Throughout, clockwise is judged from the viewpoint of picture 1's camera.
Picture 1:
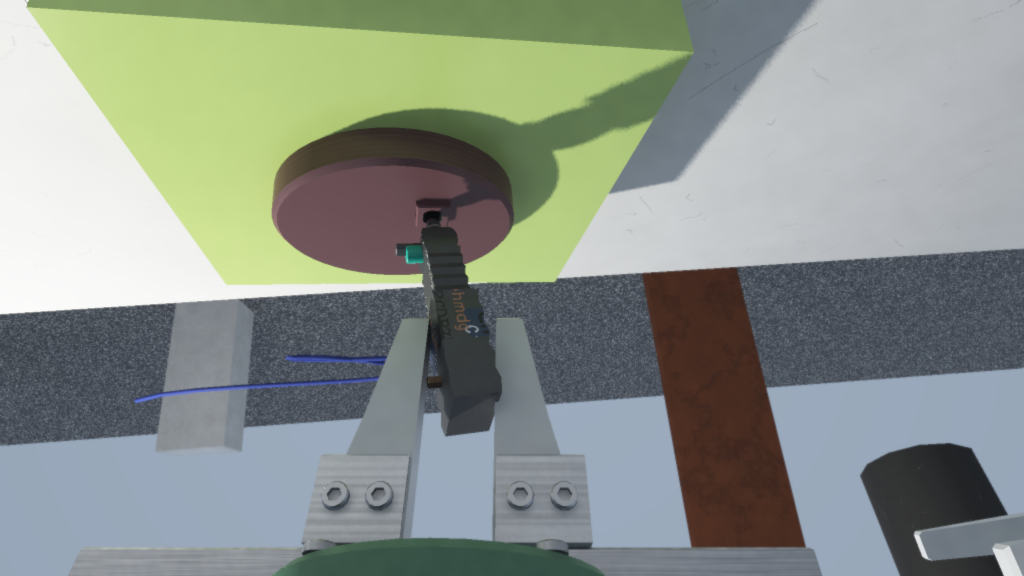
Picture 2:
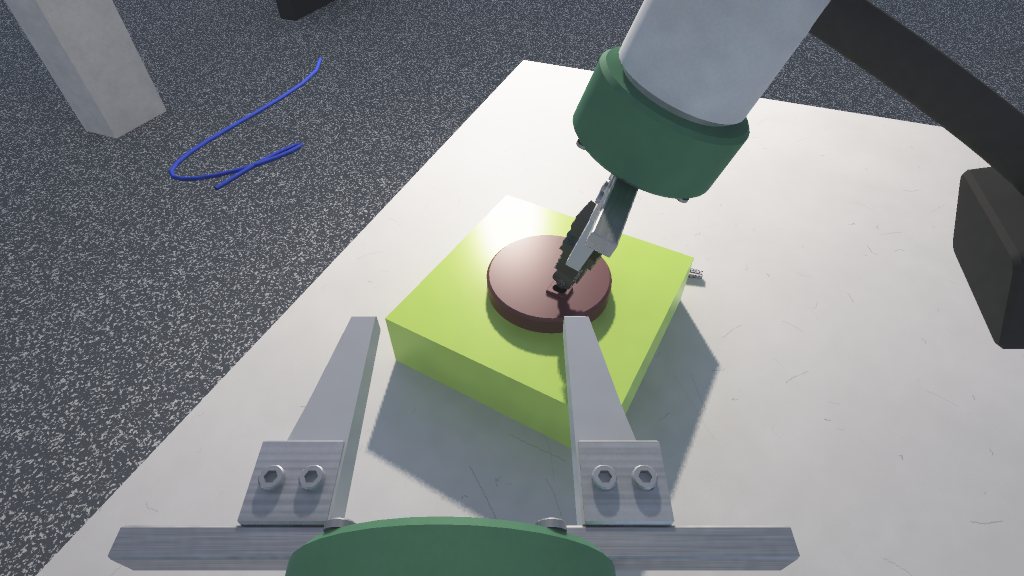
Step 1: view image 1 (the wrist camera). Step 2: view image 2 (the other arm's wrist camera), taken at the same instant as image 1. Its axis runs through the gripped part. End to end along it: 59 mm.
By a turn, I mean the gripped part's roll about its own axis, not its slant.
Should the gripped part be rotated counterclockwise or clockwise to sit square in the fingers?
counterclockwise
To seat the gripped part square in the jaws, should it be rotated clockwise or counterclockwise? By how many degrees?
11 degrees counterclockwise
